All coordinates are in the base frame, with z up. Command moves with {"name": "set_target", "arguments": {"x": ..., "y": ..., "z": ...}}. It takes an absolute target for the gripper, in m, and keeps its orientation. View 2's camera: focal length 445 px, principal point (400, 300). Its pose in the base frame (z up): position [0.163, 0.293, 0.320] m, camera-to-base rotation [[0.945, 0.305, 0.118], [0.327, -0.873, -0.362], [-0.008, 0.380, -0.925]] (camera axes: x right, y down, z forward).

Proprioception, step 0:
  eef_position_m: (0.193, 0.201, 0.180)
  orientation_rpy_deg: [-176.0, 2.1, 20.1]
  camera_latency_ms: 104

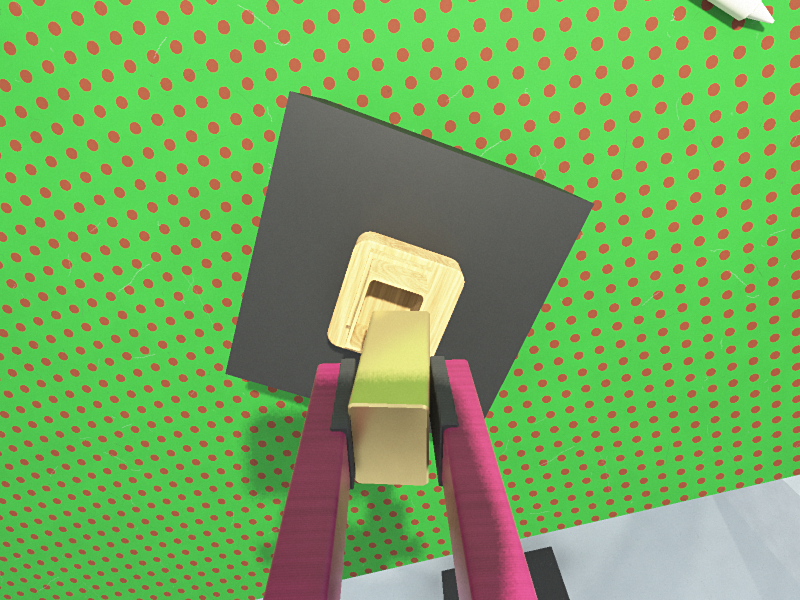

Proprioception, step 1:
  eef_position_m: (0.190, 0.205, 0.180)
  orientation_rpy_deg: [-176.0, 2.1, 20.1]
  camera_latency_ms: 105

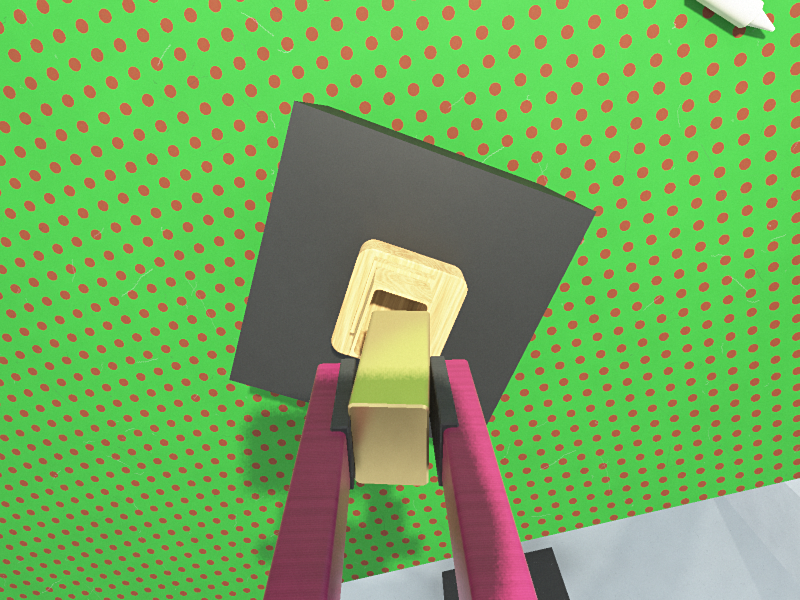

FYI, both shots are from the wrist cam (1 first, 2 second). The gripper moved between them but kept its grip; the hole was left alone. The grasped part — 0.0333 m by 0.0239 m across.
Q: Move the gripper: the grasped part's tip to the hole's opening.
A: {"name": "set_target", "arguments": {"x": 0.185, "y": 0.204, "z": 0.169}}

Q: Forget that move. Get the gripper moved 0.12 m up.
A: {"name": "set_target", "arguments": {"x": 0.190, "y": 0.205, "z": 0.300}}
